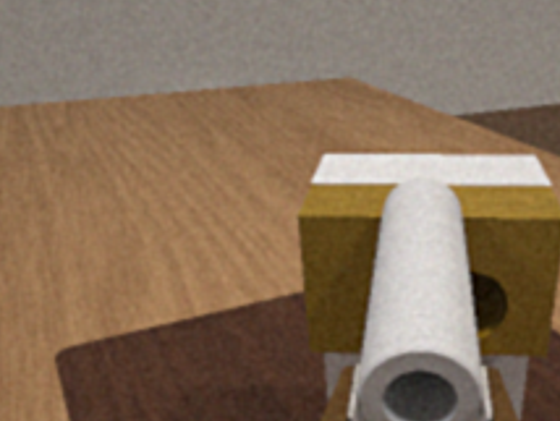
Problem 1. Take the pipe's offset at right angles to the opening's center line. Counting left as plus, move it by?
-13 mm
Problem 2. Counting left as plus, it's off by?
13 mm
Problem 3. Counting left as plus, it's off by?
13 mm
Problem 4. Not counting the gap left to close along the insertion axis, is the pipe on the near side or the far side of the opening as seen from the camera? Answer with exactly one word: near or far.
near
